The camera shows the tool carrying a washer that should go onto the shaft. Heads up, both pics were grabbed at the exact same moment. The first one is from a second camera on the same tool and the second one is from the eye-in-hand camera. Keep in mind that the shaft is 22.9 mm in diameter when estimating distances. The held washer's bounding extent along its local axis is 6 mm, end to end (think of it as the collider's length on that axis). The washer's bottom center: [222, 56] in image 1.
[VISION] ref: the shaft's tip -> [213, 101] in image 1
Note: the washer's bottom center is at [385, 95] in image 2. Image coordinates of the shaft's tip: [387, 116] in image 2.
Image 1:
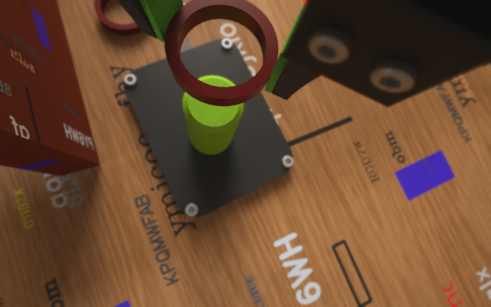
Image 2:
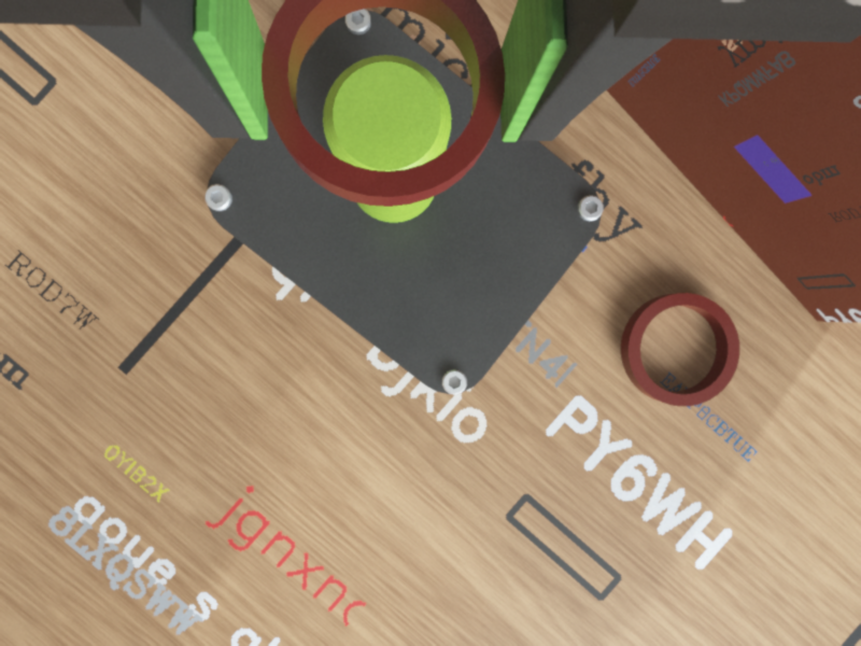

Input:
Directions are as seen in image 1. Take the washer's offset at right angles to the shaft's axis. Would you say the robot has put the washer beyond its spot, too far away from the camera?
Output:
Yes
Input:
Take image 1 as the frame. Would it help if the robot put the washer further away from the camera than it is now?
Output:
No
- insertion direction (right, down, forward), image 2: [-0.04, -0.02, 1.00]
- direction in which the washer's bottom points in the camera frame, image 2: [-0.07, 0.01, 1.00]
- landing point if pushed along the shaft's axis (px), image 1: [218, 89]
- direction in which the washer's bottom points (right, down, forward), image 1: [-0.11, 0.16, 0.98]
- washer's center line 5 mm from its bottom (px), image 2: [385, 79]
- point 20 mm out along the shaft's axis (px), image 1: [215, 77]
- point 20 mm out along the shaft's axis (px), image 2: [381, 68]
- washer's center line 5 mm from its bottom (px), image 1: [222, 46]
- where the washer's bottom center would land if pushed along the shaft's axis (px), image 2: [390, 145]
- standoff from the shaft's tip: 23.5 mm
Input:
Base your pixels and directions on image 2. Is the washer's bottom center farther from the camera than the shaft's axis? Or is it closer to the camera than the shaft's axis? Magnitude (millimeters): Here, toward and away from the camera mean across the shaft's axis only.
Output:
closer, 5.1 mm
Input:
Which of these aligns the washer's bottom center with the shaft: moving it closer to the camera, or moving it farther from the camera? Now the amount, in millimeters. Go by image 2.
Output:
farther, 5.1 mm
